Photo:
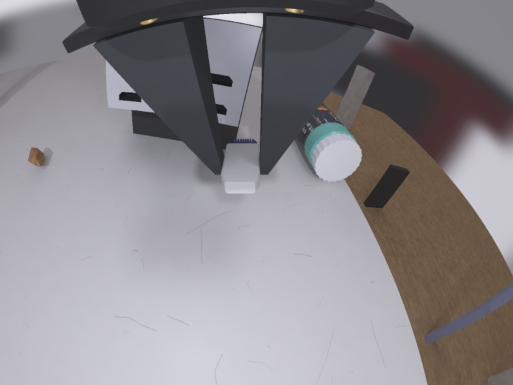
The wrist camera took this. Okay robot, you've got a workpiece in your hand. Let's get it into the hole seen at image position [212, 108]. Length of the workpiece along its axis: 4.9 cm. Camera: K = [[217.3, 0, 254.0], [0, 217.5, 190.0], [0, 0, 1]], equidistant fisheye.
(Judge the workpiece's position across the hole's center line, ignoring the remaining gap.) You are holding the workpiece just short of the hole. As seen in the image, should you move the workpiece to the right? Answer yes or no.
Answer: No
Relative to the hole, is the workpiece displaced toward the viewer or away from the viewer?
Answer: Away from the viewer
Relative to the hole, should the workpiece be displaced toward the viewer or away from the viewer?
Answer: Toward the viewer
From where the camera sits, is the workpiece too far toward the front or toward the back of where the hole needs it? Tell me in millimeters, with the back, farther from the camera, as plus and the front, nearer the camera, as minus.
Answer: +18.4 mm
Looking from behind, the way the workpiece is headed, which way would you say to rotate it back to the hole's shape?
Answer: Clockwise.
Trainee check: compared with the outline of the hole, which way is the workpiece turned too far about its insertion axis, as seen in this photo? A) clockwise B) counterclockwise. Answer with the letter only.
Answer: B
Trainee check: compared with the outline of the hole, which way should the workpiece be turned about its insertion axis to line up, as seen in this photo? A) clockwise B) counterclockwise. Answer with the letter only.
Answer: A
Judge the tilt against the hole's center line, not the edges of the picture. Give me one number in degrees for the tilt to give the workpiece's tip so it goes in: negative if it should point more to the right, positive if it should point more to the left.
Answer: -1.7°
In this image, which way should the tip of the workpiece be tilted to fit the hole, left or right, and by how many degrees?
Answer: Right, 1.7 degrees
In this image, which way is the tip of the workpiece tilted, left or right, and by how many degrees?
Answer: Left, 1.7 degrees
